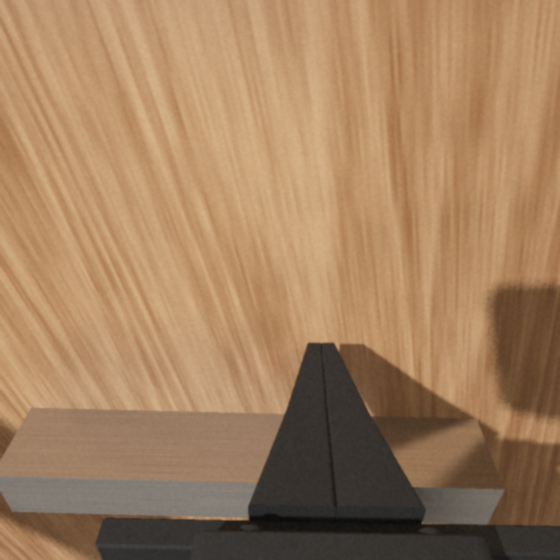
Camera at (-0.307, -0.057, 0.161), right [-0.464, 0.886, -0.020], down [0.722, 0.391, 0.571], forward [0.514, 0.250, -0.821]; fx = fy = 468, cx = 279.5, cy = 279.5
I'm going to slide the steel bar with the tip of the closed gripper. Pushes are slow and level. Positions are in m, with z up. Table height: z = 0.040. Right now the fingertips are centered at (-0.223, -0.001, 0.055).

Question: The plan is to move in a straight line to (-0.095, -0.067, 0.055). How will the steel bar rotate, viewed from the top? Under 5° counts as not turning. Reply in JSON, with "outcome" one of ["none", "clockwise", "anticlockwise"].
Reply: {"outcome": "anticlockwise"}

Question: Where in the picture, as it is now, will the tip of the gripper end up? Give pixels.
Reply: (26, 493)

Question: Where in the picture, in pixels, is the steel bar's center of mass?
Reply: (250, 463)

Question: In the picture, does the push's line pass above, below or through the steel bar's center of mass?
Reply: Above it

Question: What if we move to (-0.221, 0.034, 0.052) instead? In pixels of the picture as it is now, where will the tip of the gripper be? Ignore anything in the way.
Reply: (405, 384)
